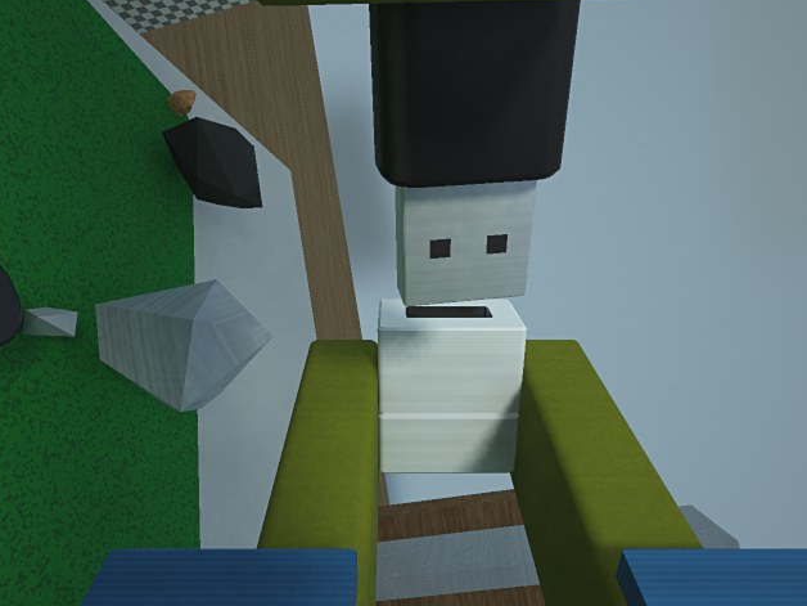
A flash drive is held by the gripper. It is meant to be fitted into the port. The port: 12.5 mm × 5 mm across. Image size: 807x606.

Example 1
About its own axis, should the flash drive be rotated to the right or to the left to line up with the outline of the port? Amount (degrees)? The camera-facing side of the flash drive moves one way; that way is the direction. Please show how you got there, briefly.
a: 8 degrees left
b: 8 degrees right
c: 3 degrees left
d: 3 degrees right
Across its tip, its midline runs from (400, 297) to (518, 286)
Matched to the port, that would run from (399, 293) to (520, 290)
So it's rolled about 8° to the right
=> a

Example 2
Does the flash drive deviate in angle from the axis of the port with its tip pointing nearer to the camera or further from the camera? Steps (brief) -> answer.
If it were straight, the flash drive would be seen about 72° from end-on
It's seen about 64° from end-on
Its rear end leans 72 - 64 = 8° nearer to the camera, so its tip points further from the camera
=> Further

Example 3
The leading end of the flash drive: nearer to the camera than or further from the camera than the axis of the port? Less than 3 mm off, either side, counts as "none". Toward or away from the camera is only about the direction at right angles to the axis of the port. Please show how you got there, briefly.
Tip at (460, 292), port at (448, 311)
Gap along the axis ≈ 10.7 mm
Pushed straight in, it lands at (455, 389)
Its miss has a component of 74.6 px nearer to the camera
Scale that way ≈ 3.11 px/mm
Offset = 74.6 / 3.11 = 24.0 mm
=> Nearer

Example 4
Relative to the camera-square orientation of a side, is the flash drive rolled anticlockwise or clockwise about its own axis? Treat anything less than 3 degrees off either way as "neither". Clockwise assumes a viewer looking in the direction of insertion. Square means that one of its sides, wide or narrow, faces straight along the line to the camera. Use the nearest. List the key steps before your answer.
Across its tip, its midline runs from (400, 297) to (518, 286)
Square to the camera, that would run from (399, 290) to (522, 294)
So it's rolled about 16° anticlockwise
=> Anticlockwise

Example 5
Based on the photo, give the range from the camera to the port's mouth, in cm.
8.1 cm

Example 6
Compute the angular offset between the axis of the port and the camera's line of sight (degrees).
70 degrees

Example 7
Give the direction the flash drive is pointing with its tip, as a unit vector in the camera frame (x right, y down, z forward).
[0.02, 0.88, 0.47]
